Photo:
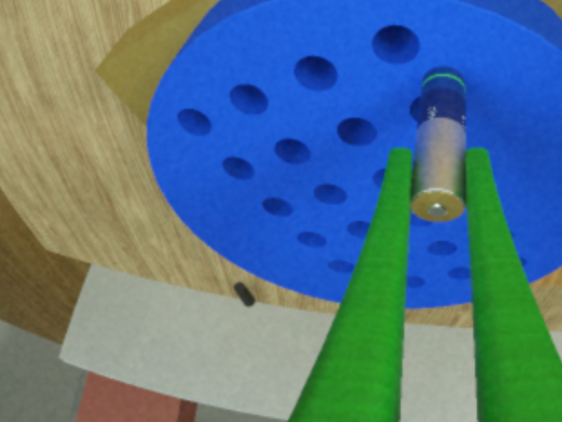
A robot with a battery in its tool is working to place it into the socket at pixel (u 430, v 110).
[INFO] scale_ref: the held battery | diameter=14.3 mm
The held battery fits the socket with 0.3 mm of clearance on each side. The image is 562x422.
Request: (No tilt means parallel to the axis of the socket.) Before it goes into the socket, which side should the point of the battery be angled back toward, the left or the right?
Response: It should be angled back toward the left.
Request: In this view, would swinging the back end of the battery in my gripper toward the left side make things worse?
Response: Yes
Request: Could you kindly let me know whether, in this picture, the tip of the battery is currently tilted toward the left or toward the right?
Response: The tip is tilted toward the right.
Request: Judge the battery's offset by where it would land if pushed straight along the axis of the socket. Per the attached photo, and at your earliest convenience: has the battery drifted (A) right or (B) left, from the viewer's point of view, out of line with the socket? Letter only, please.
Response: A
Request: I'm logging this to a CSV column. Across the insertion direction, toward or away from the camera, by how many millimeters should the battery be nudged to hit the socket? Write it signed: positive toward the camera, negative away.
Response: -12.7
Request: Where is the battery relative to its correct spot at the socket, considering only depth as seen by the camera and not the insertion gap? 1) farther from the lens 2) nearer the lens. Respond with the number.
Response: 2
